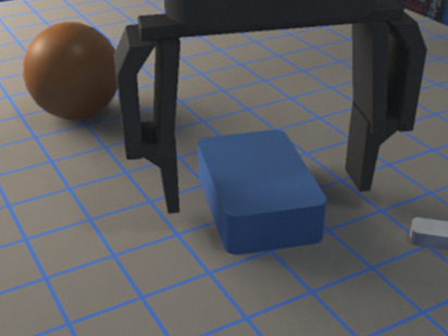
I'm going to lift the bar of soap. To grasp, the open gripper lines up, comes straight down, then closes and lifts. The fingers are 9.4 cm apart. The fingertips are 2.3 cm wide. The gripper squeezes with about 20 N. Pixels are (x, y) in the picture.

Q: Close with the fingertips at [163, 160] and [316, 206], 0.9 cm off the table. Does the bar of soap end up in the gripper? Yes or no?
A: No
